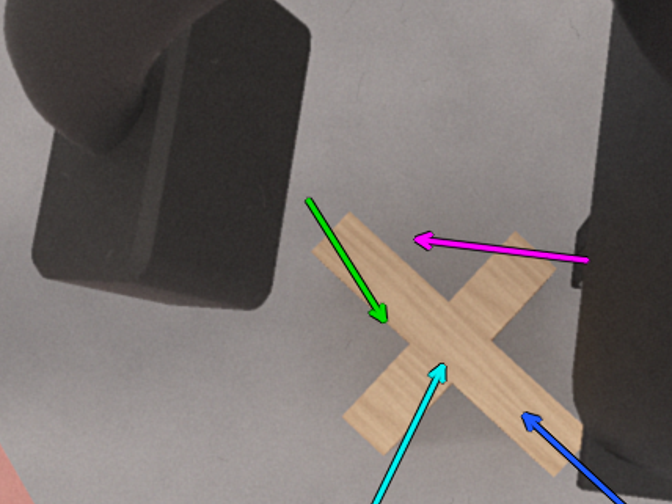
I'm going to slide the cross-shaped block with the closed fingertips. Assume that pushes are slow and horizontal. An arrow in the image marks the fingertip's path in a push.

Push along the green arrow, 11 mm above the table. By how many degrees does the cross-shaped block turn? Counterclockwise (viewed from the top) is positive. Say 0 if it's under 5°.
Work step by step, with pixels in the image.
The push goes from (308, 200) to (383, 319).
In the image, it goes mostly down.
The center of mass is at (450, 346).
The push's line passes left of the center of mass.
Pushing down, left of the center of mass, turns it counterclockwise.
Answer: 21
